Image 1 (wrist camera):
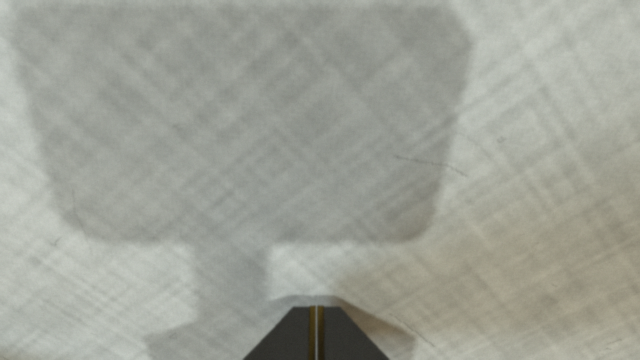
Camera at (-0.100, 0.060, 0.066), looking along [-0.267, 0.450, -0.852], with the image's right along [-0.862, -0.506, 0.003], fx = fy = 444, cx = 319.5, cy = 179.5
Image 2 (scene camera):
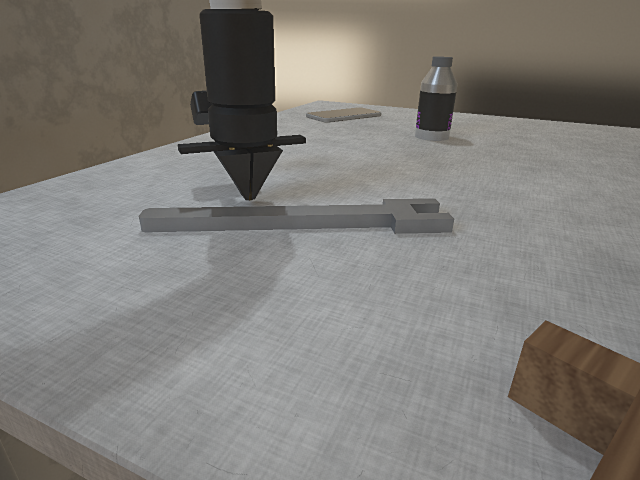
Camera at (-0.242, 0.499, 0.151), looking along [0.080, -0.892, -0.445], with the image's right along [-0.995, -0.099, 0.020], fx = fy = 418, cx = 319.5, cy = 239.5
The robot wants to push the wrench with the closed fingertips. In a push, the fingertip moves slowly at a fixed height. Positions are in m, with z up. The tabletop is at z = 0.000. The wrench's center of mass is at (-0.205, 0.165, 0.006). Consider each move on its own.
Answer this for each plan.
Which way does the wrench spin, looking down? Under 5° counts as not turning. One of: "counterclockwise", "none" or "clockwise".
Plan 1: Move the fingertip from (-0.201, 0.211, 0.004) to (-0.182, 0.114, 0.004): clockwise
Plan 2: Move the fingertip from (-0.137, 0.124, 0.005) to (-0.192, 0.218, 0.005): counterclockwise
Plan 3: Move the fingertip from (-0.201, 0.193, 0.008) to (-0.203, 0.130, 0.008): clockwise
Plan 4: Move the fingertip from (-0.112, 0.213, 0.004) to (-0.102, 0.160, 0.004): clockwise
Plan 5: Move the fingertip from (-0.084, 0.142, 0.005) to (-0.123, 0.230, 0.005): counterclockwise
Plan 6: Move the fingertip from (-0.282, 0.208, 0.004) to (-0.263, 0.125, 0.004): counterclockwise
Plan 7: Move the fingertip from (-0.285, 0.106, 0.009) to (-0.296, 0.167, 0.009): clockwise
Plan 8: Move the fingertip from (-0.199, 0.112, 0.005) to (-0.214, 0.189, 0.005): clockwise
